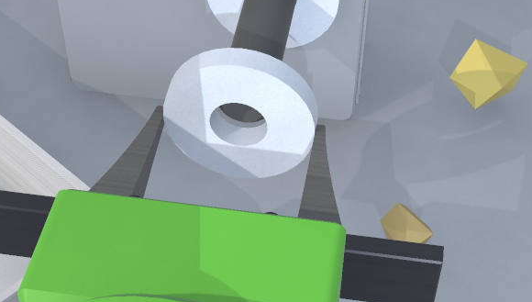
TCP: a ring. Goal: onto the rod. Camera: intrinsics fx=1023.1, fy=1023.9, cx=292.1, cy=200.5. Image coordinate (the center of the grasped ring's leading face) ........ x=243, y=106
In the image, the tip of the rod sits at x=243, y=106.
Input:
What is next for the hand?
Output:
It's lined up and straight, so guide it straight on.
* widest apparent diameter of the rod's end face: 43 px
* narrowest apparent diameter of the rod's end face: 31 px
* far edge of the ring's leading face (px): x=230, y=156
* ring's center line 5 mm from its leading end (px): x=240, y=118
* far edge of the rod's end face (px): x=239, y=121
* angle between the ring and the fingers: 0.2°
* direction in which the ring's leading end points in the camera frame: [0.14, -0.73, 0.66]
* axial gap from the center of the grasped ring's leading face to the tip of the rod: 0.2 mm
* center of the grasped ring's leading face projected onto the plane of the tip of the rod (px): x=243, y=106
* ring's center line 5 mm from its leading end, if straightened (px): x=240, y=118
